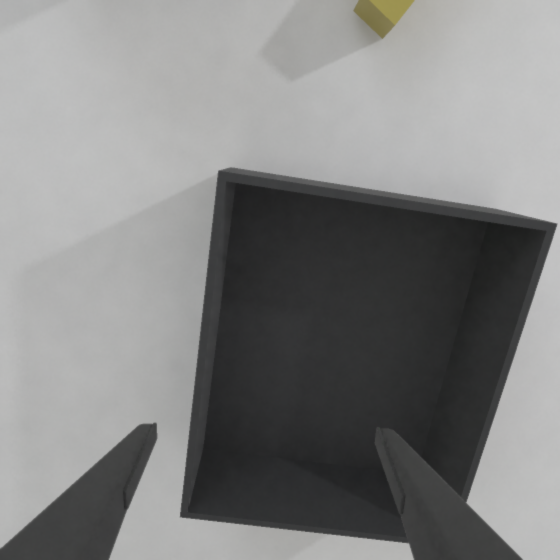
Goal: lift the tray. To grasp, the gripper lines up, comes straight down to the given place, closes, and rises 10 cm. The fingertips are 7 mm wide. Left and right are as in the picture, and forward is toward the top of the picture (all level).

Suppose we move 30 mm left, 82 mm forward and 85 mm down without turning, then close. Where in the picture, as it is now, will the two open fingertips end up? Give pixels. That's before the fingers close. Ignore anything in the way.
[127, 176] and [284, 181]

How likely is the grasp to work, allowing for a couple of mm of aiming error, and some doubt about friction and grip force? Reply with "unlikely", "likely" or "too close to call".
unlikely

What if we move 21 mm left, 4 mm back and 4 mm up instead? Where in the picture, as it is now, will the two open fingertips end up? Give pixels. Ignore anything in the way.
[92, 447] and [316, 451]

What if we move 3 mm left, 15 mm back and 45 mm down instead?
[179, 399] and [345, 403]
